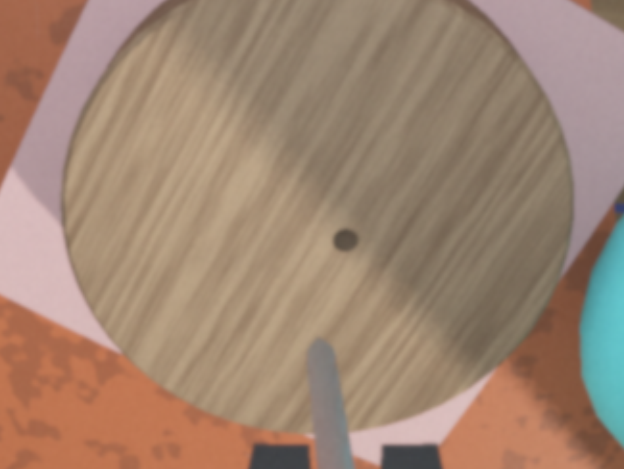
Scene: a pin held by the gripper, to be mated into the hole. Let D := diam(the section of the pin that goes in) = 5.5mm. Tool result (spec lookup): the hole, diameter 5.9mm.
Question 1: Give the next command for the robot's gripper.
Tilt the pin's tail end 2.6° to the left and 10.0° away from the viewer, pivoting on its leading end. Shift the pin 6.7 mm to the right. Then push it straight in.
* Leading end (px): (318, 338)
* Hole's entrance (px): (345, 240)
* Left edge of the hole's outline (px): (332, 241)
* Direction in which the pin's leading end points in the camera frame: [-0.08, -0.11, 0.99]
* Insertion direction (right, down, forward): [-0.04, -0.29, 0.96]
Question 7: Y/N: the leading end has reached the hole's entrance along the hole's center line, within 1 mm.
No
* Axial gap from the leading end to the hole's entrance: 42.2 mm
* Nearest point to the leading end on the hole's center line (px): (353, 338)
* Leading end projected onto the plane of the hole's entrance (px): (316, 240)
